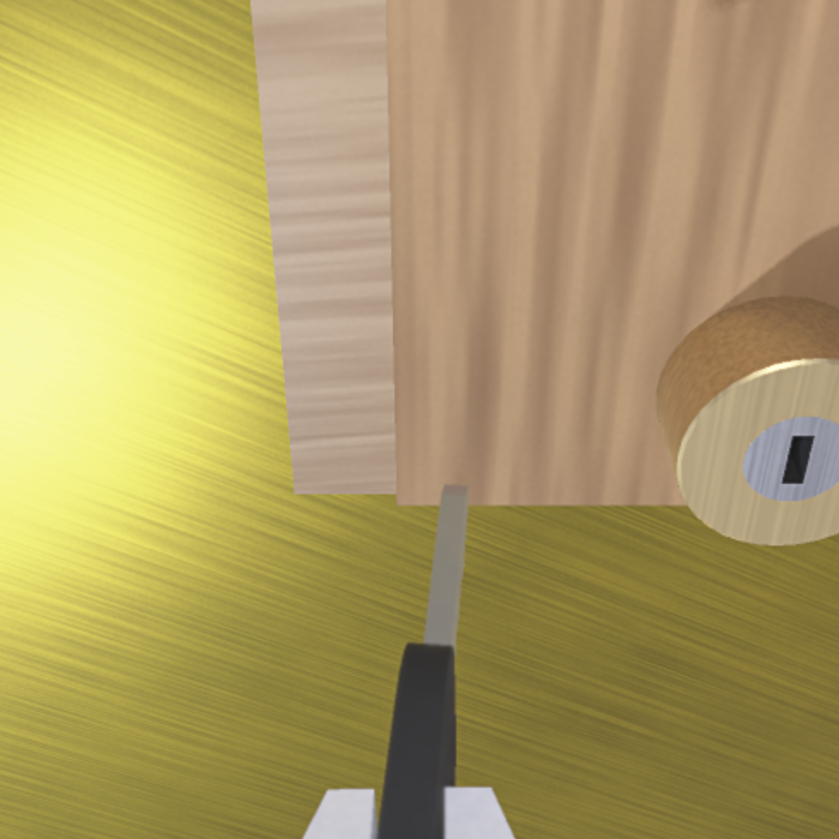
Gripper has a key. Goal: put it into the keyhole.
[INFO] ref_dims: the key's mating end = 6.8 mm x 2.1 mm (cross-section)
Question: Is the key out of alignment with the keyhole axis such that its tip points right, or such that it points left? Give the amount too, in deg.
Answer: Right, 9 deg
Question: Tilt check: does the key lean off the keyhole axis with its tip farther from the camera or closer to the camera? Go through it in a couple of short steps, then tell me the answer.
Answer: Tip at [456, 492]
20 mm back along its center line: [434, 702]
If it were straight, that would be at [462, 674]
The difference has a component of 27.4 px farther from the camera
At about 9.41 px/mm, that's 27.4 / 9.41 = 2.9 mm
Its tail end leans asin(2.9 / 20) = 8° that way, so its tip points closer to the camera
Answer: Closer
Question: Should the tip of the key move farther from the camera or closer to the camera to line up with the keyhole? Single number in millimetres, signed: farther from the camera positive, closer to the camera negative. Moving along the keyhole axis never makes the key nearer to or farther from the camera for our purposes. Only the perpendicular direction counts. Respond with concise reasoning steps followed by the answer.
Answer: Tip at [456, 492], keyhole at [797, 459]
Gap along the axis ≈ 25.0 mm
Pushed straight in, it lands at [452, 339]
Its miss has a component of 200.4 px closer to the camera
Scale that way ≈ 7.04 px/mm
Offset = 200.4 / 7.04 = 28.5 mm
Answer: 28.5
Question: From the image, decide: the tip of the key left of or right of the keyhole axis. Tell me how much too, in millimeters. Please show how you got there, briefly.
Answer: Tip at [456, 492], keyhole at [797, 459]
Gap along the axis ≈ 25.0 mm
Pushed straight in, it lands at [452, 339]
Its miss has a component of 302.1 px left
Scale that way ≈ 8.94 px/mm
Offset = 302.1 / 8.94 = 33.8 mm
Answer: Left, 33.8 mm
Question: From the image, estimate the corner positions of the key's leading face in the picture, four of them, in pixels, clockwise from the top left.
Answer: [444, 484], [468, 485], [468, 499], [445, 498]
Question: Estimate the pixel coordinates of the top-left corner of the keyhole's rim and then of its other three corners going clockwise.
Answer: [792, 435], [814, 435], [803, 483], [781, 483]
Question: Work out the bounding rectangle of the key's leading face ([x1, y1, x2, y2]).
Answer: [444, 484, 468, 499]
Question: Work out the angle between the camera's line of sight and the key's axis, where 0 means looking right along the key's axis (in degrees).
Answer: 52 deg
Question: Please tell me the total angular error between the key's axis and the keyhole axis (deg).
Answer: 12 deg
